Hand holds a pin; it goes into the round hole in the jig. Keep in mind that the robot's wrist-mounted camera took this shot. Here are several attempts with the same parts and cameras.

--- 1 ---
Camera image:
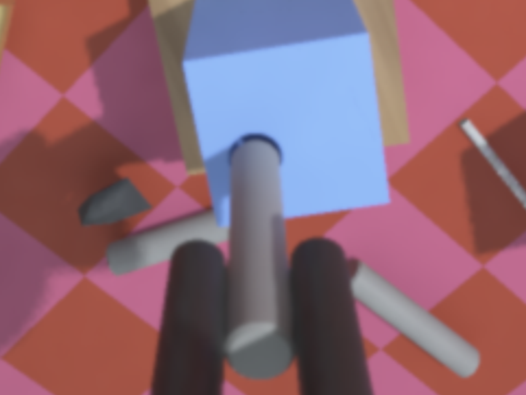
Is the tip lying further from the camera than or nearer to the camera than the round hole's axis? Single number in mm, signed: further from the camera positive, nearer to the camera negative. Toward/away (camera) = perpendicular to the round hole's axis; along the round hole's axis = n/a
0.0
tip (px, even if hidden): (255, 160)
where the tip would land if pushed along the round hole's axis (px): (255, 157)
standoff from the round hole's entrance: 1.4 mm

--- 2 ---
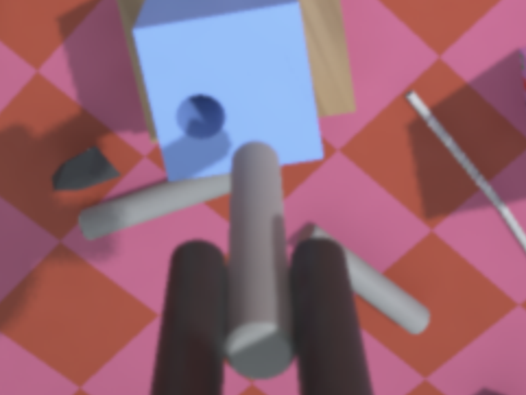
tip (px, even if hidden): (255, 160)
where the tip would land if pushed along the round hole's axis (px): (254, 118)
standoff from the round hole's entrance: 19.7 mm

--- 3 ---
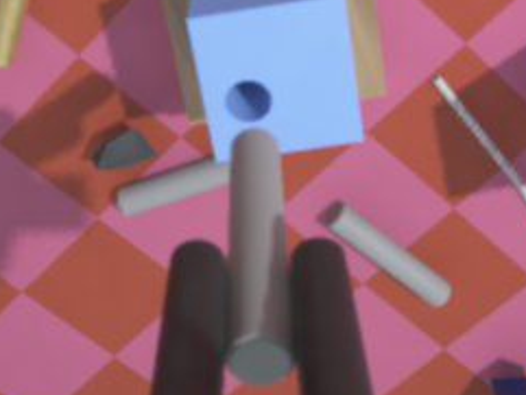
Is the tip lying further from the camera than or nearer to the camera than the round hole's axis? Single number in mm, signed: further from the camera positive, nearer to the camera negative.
-4.8
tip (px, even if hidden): (254, 146)
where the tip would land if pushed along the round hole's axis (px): (253, 84)
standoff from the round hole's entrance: 30.1 mm

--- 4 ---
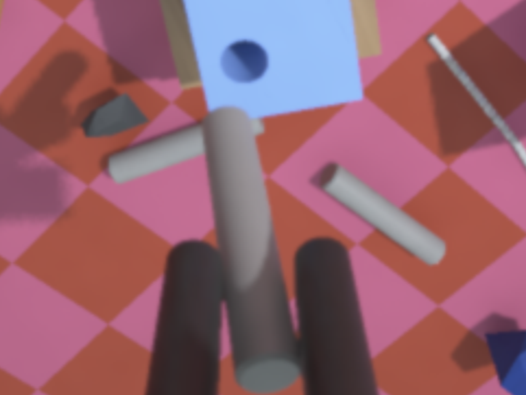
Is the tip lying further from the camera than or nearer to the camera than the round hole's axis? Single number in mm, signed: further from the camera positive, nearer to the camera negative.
-0.9
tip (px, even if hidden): (225, 122)
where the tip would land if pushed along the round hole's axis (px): (224, 59)
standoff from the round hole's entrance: 29.2 mm

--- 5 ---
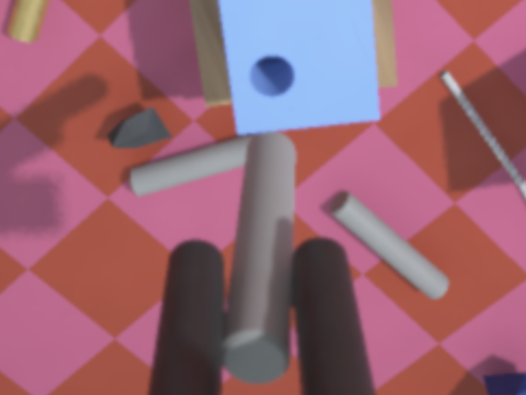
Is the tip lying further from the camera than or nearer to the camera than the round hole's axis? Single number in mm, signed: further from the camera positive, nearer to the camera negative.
-0.5
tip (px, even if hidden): (270, 150)
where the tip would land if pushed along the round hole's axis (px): (266, 74)
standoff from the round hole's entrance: 40.1 mm

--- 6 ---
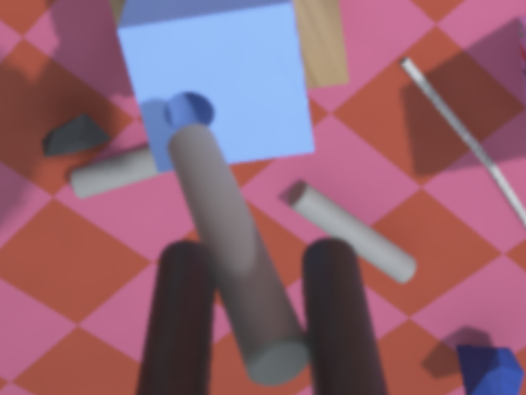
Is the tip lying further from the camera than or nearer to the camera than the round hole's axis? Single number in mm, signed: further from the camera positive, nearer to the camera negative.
-4.8
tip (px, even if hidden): (190, 142)
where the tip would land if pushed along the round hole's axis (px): (195, 96)
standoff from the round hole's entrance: 17.1 mm

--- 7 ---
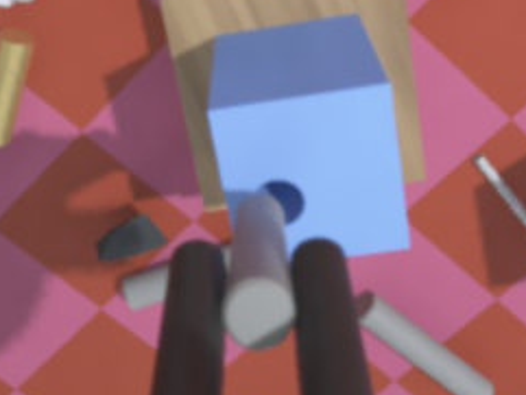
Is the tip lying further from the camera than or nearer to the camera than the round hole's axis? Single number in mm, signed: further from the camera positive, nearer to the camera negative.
1.1
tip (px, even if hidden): (259, 216)
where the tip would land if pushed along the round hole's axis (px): (259, 208)
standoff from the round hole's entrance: 2.9 mm

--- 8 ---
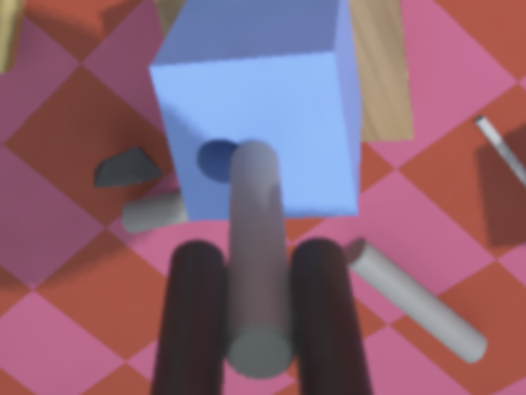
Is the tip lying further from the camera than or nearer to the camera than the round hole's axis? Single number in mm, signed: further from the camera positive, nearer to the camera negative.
-3.3
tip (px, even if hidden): (255, 160)
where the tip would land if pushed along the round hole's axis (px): (255, 157)
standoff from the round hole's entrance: 1.0 mm
